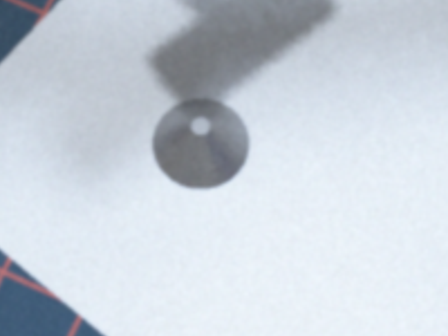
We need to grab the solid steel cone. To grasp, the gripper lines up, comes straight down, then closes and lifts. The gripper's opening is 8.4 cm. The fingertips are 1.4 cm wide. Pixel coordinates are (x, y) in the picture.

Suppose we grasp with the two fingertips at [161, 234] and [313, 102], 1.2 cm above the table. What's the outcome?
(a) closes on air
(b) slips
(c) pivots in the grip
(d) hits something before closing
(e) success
a
